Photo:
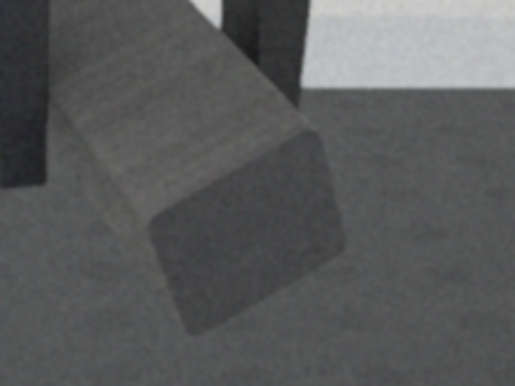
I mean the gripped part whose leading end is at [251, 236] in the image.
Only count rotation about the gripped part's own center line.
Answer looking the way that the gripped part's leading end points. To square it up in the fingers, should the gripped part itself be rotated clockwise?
No

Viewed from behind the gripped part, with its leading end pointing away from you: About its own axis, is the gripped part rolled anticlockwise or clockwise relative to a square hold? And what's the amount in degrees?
Clockwise, 27°

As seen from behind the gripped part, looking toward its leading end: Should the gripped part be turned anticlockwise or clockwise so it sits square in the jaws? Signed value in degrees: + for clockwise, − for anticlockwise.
-27
